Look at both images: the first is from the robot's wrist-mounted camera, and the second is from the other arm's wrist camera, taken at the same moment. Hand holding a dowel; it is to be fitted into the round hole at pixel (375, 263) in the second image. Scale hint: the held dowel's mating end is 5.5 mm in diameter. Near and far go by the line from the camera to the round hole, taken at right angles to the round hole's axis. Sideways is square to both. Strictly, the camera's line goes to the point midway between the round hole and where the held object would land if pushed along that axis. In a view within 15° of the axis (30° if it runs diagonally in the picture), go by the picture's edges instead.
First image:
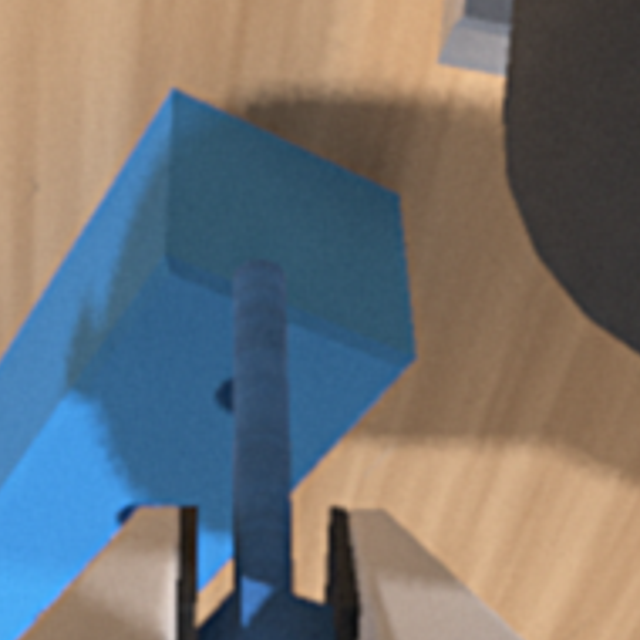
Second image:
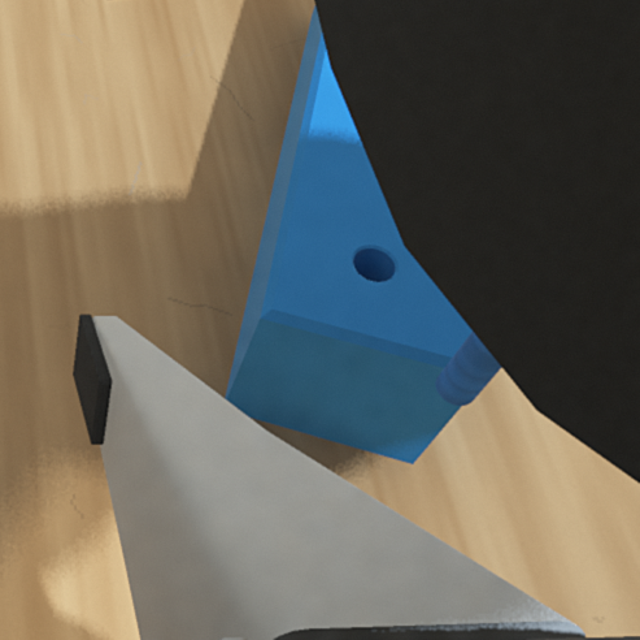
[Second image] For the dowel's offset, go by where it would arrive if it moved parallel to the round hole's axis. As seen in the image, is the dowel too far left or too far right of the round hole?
Too far right
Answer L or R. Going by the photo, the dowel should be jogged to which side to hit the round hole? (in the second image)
L
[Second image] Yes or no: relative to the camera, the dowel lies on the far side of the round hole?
No
